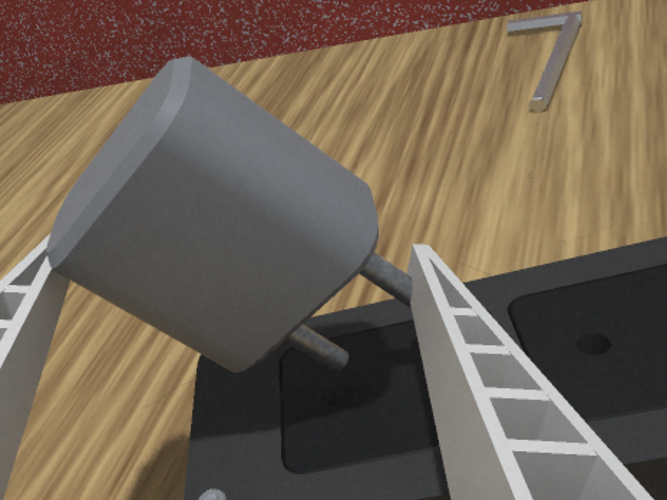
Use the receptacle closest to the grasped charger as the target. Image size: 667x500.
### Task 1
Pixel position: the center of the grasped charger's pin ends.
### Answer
[379, 331]
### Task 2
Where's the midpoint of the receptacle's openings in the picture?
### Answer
[391, 385]
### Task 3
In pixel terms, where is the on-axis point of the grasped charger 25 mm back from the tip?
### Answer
[268, 260]
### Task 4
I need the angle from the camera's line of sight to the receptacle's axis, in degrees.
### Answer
46
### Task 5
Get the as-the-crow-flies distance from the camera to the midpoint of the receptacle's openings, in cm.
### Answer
14.4 cm
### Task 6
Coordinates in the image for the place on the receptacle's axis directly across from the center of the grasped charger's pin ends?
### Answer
[380, 347]
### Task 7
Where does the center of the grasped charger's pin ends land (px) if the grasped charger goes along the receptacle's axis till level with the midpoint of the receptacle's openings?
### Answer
[389, 368]
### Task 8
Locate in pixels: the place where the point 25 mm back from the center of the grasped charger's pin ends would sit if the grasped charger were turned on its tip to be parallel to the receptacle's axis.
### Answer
[346, 213]
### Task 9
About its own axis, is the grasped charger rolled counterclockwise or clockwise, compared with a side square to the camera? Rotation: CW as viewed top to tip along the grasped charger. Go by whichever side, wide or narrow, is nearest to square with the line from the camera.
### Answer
clockwise
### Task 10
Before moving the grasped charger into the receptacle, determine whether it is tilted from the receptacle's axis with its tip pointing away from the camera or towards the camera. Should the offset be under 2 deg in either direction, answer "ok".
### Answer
ok
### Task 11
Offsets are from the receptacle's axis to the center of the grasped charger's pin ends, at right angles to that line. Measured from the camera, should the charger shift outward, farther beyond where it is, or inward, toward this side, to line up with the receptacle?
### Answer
Inward
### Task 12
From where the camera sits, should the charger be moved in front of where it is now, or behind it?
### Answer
in front
